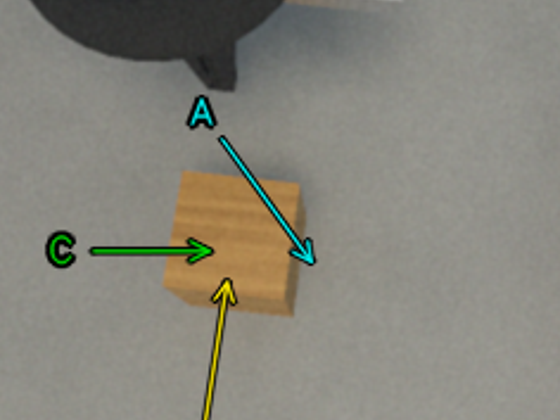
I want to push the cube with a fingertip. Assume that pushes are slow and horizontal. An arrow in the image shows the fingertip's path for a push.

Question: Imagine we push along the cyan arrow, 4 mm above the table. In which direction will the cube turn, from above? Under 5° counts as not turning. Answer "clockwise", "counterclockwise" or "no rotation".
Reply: clockwise

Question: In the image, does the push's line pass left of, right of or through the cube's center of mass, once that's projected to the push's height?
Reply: Right of it

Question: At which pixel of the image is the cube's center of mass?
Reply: [241, 248]

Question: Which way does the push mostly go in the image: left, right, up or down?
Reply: down

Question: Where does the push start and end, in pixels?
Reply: From [221, 138] to [311, 261]
